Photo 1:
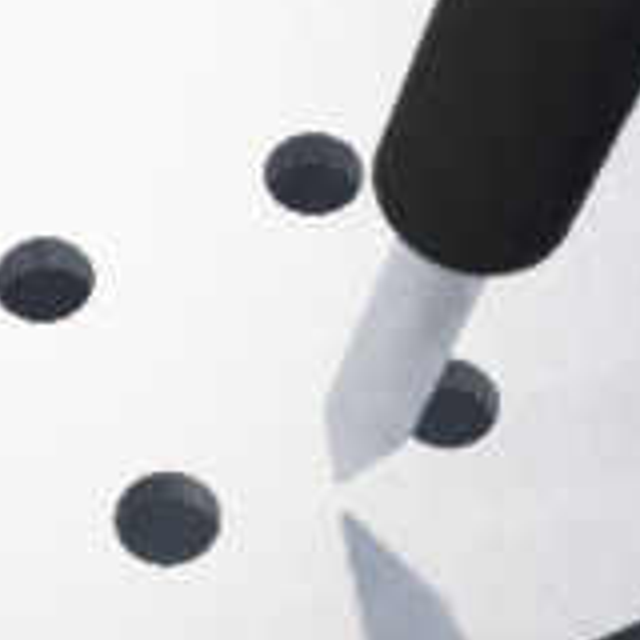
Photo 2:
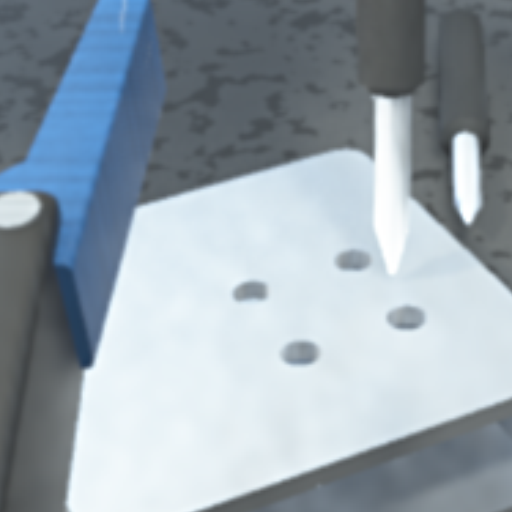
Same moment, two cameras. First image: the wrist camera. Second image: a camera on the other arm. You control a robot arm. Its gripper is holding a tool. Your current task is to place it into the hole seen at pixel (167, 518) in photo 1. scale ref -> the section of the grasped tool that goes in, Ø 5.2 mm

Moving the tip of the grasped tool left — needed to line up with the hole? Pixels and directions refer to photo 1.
yes

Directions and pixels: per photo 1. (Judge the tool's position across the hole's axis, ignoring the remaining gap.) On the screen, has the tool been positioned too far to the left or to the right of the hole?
It has been positioned too far to the right.

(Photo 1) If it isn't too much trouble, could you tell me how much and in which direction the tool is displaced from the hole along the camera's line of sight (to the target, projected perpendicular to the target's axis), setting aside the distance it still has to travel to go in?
1.5 mm away from the camera

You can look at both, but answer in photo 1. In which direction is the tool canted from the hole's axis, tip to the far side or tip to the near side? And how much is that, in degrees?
2 deg to the far side

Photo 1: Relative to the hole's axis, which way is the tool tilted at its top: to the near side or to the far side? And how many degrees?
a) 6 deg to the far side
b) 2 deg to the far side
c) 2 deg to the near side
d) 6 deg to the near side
c

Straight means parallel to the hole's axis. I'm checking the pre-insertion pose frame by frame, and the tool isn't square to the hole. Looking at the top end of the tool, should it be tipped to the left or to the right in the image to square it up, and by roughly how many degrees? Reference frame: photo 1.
To the left, about 11°
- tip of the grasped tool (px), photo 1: (339, 478)
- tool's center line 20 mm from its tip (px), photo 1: (419, 304)
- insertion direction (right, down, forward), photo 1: [0.00, 0.53, 0.85]
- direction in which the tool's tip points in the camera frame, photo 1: [-0.19, 0.49, 0.85]
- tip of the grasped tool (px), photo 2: (392, 272)
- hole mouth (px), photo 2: (406, 317)
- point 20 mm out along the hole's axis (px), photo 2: (404, 207)
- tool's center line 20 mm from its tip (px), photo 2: (391, 152)
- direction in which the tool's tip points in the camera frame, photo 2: [0.03, 0.94, 0.34]
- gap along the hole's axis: 1.8 mm
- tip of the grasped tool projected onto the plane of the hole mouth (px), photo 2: (392, 281)
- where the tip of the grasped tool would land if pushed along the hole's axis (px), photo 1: (338, 493)
